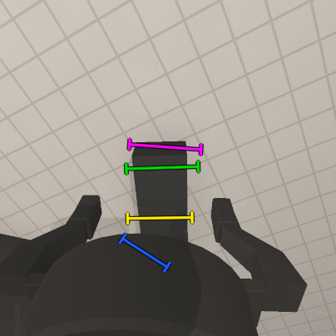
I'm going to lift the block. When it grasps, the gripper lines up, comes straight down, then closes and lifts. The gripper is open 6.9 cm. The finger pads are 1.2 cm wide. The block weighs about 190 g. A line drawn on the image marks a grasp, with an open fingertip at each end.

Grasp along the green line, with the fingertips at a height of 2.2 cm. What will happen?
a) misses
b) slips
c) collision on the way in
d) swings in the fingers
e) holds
e
